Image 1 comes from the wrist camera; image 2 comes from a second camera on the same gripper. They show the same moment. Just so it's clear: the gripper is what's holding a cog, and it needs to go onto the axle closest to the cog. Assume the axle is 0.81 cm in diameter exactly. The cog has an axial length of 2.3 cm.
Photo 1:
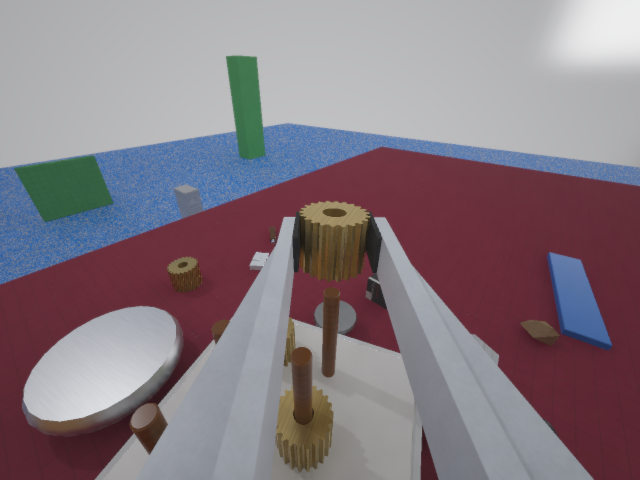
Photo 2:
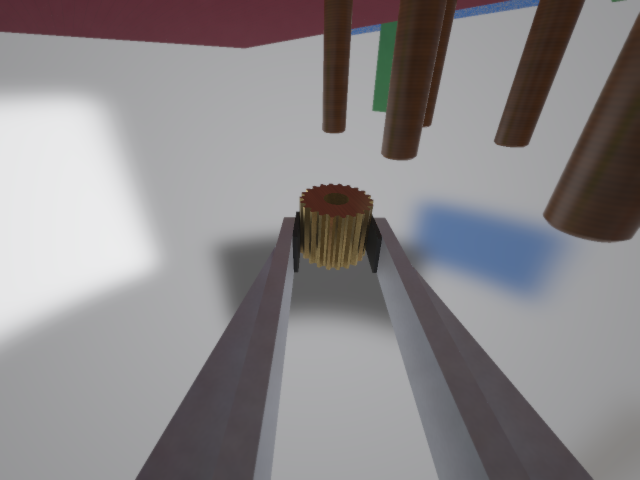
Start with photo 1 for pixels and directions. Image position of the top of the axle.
(331, 291)
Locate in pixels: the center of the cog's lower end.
(331, 263)
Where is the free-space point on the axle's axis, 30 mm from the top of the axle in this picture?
(334, 239)
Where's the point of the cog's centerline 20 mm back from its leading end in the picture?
(334, 219)
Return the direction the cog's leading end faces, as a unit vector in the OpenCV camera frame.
[-0.03, 0.90, 0.43]
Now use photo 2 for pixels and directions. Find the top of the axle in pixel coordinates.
(333, 131)
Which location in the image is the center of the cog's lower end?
(336, 198)
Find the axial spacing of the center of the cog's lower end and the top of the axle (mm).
22 mm
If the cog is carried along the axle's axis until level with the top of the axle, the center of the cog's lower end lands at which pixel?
(339, 135)
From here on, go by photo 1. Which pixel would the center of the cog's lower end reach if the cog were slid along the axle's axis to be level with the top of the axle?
(329, 301)
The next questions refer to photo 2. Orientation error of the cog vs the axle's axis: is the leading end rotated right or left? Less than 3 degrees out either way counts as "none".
none
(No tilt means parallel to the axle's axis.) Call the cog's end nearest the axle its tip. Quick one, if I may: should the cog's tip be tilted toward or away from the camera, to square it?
Away
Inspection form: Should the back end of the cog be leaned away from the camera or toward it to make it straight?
The back end should be leaned 4.4° toward the camera.
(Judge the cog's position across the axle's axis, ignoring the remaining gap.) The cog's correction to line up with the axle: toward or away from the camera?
Away
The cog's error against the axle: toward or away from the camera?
Toward
